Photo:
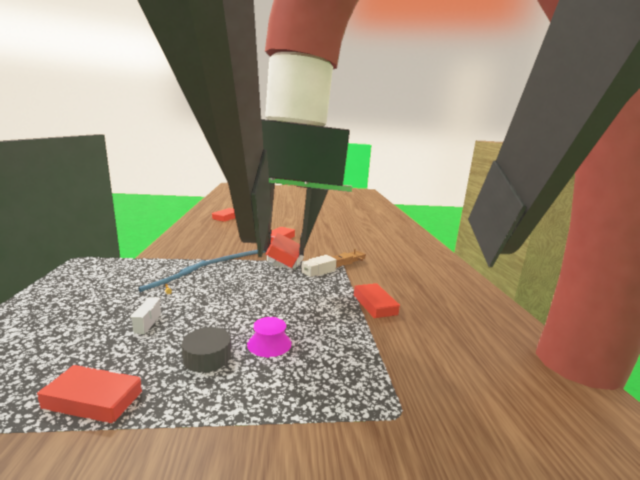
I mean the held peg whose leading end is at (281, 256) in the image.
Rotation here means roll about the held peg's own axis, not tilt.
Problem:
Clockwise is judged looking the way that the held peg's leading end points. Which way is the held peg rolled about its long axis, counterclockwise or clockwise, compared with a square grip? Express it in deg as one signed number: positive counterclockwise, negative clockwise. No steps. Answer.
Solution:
22
